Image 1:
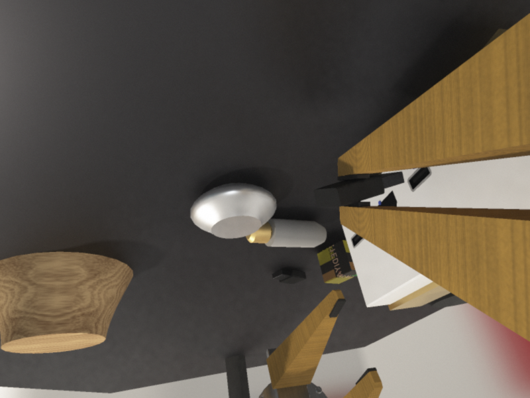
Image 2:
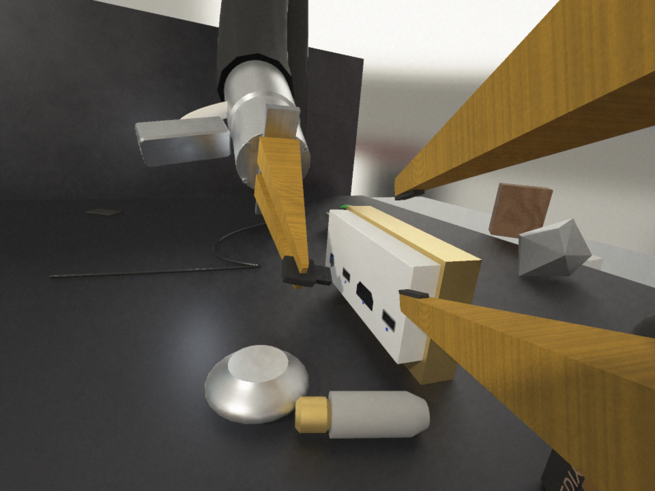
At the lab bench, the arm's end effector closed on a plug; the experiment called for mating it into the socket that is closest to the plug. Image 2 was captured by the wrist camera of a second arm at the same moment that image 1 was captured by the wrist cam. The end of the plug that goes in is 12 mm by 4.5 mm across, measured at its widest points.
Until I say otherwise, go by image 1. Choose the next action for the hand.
Swing the plug's tail end 12 degrees up in the image and 7 degrees farther from the camera, pivoting on its leading end. Roll it 31 degrees counterclockwise, as seen from its tail end. Move the plug 1 mm closer to the camera. Then slide it straight in.
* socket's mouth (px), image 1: (419, 176)
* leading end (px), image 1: (392, 177)
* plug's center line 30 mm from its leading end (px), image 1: (329, 196)
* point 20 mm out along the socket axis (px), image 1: (375, 178)
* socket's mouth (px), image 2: (346, 274)
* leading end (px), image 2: (329, 276)
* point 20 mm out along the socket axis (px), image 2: (317, 276)
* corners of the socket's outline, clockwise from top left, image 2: (343, 268), (350, 275), (349, 281), (342, 274)
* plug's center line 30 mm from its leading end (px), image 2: (286, 268)
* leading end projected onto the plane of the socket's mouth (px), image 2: (346, 275)
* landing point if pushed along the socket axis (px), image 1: (417, 177)
